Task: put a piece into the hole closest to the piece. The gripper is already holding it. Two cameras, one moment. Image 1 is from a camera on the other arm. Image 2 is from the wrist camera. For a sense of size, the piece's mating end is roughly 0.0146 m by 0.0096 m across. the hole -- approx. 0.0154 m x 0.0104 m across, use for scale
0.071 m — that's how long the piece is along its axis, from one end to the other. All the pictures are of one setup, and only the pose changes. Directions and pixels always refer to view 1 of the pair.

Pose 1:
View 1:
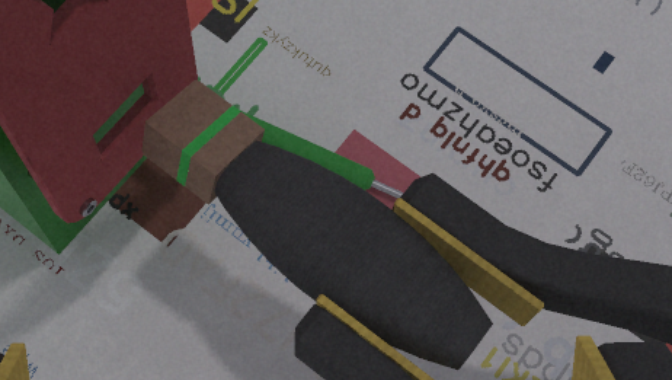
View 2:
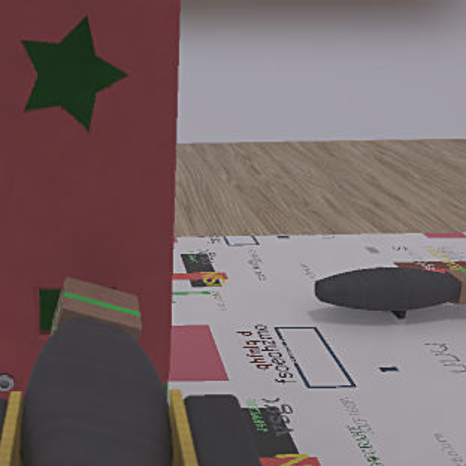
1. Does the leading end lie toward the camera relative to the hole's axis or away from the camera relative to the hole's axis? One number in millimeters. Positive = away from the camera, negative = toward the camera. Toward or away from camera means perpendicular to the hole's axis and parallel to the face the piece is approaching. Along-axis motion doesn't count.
-3.4
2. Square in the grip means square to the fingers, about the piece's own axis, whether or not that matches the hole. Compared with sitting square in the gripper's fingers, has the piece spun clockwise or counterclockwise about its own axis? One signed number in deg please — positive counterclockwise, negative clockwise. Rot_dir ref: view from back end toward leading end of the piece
-17
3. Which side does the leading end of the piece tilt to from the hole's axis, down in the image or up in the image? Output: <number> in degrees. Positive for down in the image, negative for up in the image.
0
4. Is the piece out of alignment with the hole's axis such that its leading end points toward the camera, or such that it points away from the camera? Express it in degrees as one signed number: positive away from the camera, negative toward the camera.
0
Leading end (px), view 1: (168, 115)
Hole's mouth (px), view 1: (126, 117)
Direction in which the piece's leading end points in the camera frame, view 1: [-0.78, -0.59, 0.18]

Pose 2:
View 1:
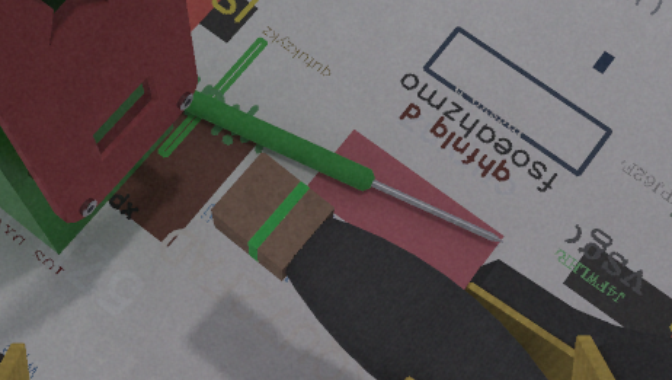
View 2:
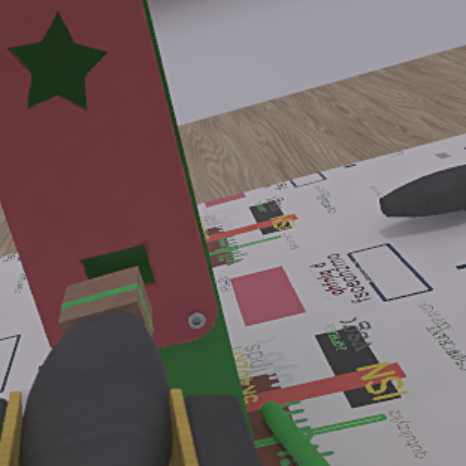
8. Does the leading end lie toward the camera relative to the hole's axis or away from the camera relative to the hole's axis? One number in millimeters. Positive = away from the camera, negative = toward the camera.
-5.5
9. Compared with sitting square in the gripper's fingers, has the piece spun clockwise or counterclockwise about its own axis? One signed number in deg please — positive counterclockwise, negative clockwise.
18
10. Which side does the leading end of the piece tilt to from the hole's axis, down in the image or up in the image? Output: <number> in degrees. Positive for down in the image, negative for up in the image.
-1
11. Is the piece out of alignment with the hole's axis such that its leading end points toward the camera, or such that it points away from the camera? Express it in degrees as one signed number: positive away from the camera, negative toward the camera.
-2
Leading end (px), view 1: (237, 188)
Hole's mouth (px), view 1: (126, 117)
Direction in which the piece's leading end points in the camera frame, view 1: [-0.77, -0.62, 0.15]

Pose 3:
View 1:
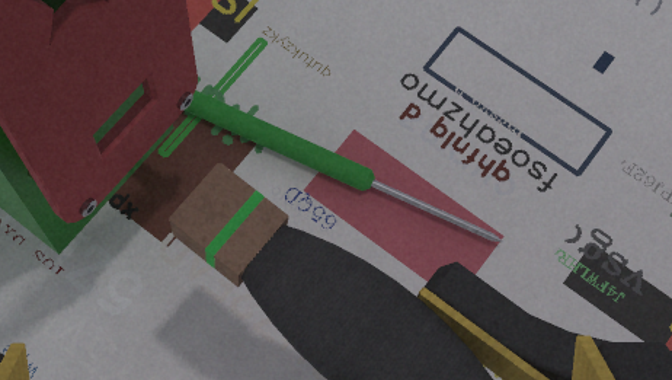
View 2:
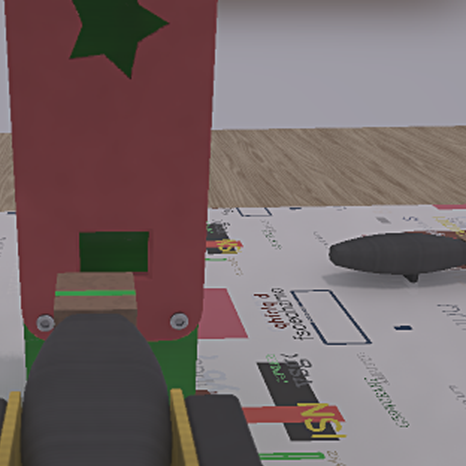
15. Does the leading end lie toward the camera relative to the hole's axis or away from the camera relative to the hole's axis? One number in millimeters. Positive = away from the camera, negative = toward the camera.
-0.4
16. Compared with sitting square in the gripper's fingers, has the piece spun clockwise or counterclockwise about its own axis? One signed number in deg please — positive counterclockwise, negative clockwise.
0
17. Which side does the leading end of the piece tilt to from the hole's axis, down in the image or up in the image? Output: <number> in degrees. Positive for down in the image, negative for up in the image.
-1
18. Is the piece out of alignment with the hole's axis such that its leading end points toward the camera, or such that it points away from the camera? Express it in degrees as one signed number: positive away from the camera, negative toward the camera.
-3
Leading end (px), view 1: (194, 197)
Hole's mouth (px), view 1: (126, 117)
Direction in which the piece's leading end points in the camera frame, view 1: [-0.78, -0.61, 0.13]

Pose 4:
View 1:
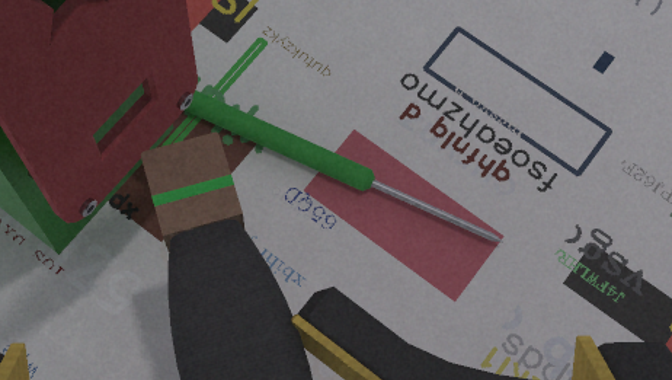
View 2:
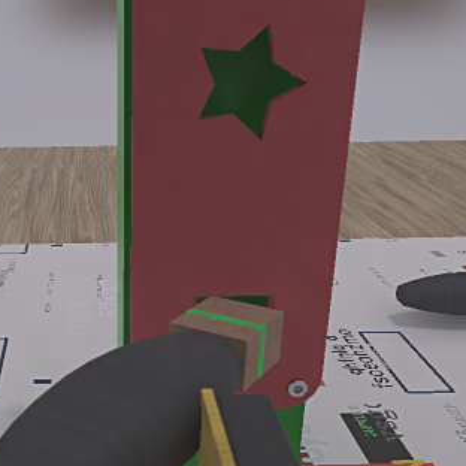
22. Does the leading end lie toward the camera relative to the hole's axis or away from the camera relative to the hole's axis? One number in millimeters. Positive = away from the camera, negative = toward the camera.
-5.1
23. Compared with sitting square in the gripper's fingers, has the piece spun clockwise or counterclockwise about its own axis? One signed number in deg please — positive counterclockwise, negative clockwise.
-1
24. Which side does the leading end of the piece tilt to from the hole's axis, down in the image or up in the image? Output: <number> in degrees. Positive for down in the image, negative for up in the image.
-33
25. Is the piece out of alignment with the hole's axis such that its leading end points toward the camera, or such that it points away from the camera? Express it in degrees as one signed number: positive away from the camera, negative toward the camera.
12
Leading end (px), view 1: (181, 152)
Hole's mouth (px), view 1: (126, 117)
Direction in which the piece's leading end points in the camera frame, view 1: [-0.29, -0.90, 0.32]
